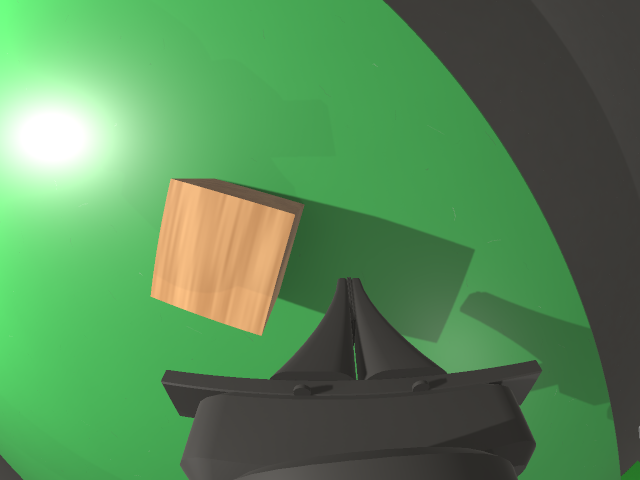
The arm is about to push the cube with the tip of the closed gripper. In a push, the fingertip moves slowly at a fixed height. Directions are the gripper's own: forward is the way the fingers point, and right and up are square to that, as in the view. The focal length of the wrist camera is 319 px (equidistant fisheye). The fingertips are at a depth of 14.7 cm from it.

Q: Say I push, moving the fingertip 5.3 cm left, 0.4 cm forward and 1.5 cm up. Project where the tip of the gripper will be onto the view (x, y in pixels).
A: [233, 257]

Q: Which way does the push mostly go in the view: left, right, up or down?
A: left

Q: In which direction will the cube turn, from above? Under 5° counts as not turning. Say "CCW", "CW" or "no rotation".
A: no rotation

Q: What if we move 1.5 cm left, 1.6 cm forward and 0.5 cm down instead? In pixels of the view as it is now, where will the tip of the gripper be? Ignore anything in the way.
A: [316, 280]

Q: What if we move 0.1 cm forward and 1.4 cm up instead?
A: [349, 262]

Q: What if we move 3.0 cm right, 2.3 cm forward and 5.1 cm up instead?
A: [410, 170]

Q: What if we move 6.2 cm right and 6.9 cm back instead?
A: [534, 394]

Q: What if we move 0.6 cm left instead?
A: [334, 289]

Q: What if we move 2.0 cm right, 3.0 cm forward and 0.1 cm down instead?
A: [381, 259]

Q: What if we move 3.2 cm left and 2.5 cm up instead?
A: [275, 241]

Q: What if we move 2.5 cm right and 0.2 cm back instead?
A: [402, 291]
